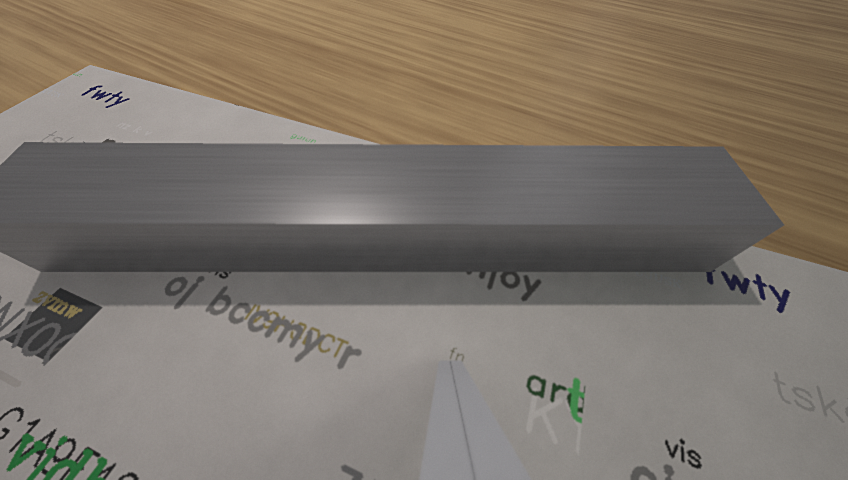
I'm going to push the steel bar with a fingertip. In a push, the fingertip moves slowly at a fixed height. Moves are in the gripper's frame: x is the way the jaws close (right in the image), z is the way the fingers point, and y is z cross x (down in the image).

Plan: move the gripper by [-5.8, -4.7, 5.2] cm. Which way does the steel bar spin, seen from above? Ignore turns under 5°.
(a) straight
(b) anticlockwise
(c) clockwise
c
